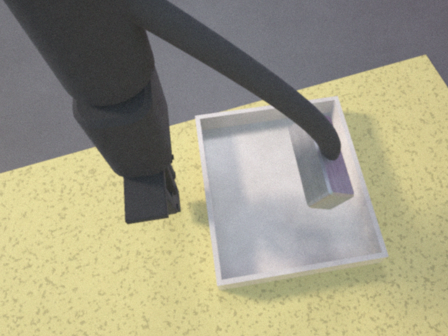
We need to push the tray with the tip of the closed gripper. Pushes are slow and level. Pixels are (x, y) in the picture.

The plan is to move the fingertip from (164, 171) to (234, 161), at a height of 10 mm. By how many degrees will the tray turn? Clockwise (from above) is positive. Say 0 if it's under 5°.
8
